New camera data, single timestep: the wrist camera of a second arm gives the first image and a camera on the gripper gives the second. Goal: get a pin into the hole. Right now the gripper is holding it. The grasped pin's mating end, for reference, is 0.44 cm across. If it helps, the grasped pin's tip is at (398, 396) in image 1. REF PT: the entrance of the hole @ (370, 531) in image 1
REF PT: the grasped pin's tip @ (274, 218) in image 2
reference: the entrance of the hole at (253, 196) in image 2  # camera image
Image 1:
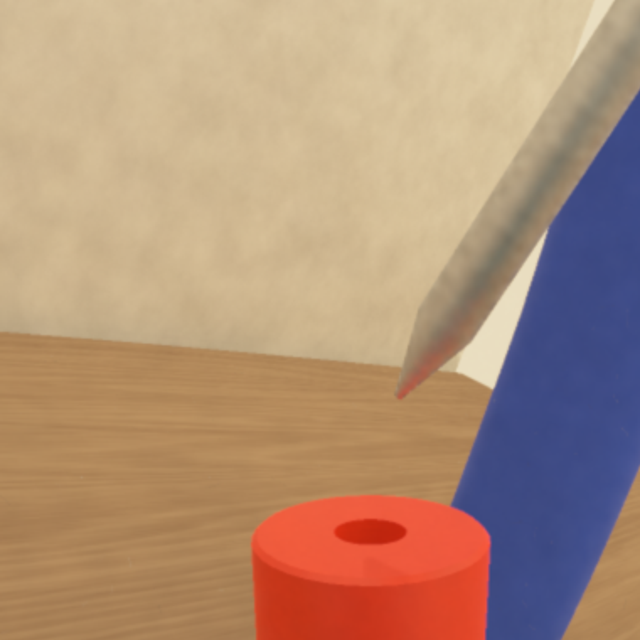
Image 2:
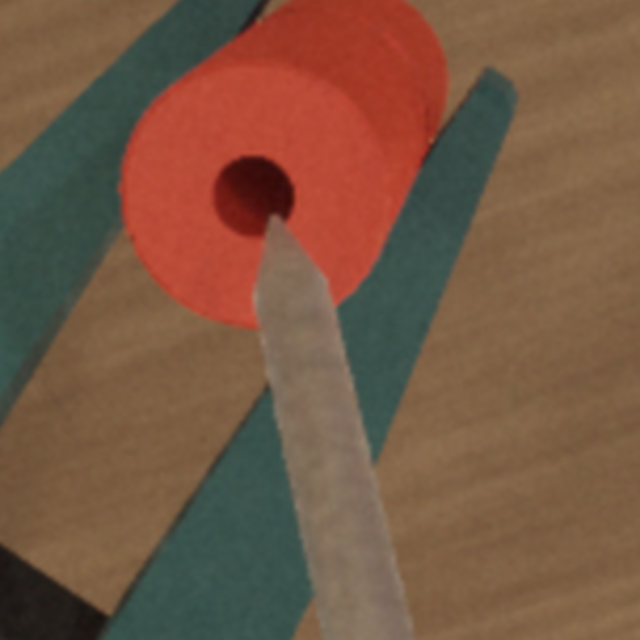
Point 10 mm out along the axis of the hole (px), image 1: (370, 396)
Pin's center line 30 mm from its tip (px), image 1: (634, 33)
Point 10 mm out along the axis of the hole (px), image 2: (226, 229)
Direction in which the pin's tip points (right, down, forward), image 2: [-0.23, -0.67, 0.70]
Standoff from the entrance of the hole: 9.6 mm
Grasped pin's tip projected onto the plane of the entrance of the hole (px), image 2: (297, 188)
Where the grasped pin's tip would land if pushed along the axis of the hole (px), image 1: (397, 521)
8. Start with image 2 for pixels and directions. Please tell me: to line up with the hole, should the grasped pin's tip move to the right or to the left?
Left
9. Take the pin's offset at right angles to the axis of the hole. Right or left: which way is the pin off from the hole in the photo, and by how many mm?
Right, 2.8 mm
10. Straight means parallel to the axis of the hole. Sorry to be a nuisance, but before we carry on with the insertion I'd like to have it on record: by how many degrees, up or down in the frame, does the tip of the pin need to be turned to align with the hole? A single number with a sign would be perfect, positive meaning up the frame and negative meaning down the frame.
-29°
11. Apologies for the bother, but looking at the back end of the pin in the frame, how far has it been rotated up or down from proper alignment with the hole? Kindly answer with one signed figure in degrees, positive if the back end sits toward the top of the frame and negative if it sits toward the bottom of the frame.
-29°
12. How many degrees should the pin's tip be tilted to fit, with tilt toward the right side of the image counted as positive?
15°
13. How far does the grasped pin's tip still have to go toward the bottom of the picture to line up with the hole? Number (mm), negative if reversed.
0.5
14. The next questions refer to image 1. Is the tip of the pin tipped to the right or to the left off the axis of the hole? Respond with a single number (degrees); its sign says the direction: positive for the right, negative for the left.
-29
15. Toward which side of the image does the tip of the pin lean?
Left
